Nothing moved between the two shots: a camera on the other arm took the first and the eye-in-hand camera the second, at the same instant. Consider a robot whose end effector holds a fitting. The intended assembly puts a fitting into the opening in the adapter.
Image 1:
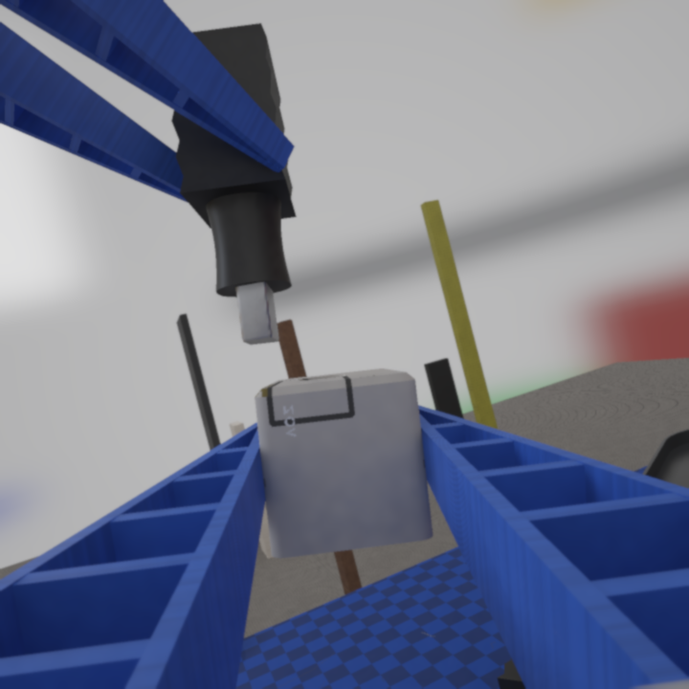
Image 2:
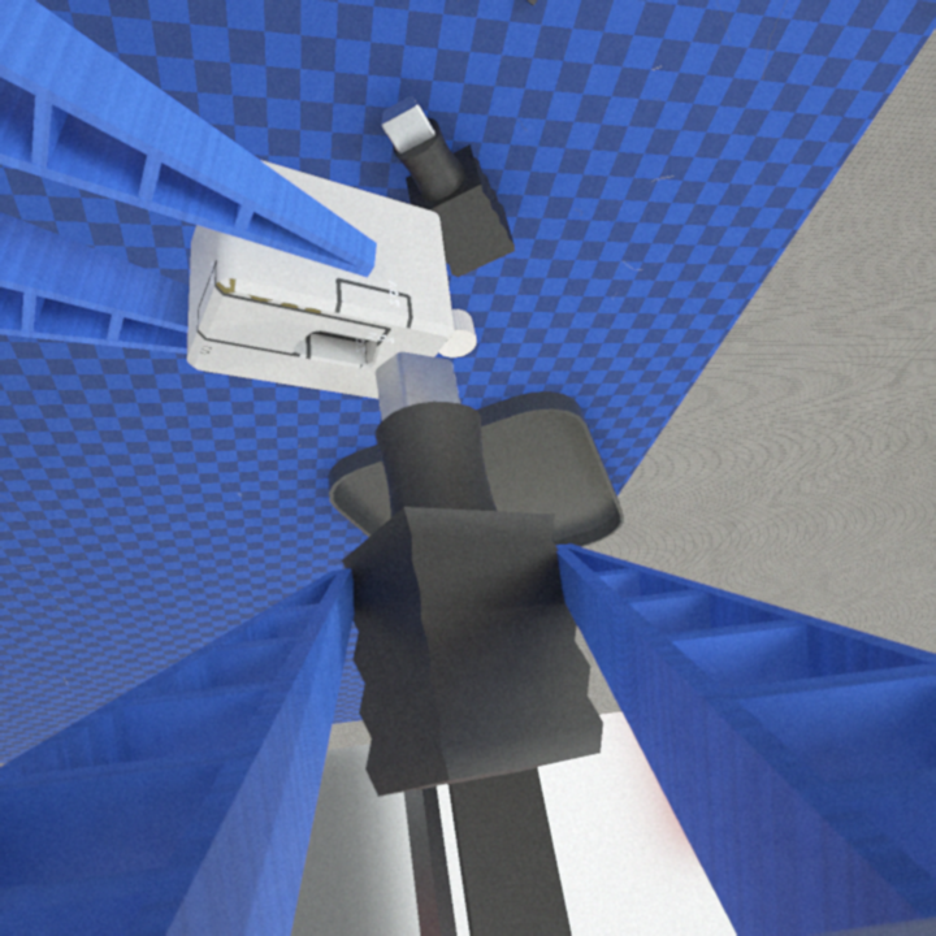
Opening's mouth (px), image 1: (322, 377)
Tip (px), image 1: (261, 341)
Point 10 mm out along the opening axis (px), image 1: (318, 336)
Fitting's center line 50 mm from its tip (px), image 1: (238, 157)
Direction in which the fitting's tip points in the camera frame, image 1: [0.13, 0.99, -0.07]
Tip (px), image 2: (417, 365)
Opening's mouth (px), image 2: (339, 349)
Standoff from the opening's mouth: 10.8 mm
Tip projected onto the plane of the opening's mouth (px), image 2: (412, 320)
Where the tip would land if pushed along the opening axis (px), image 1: (265, 382)
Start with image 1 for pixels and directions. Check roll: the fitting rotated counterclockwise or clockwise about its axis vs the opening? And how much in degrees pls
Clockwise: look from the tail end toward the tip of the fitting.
Clockwise, 2°
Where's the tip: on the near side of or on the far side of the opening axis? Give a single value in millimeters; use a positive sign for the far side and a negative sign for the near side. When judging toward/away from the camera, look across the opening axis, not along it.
11.0
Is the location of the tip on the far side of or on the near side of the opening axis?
Far side
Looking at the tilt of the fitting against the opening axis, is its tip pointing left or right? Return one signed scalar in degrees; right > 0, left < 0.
1
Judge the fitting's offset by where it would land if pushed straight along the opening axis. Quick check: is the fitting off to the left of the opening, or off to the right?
It's off to the left.
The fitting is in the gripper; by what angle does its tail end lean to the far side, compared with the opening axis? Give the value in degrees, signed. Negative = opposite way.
3
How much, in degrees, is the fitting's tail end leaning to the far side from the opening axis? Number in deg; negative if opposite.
3
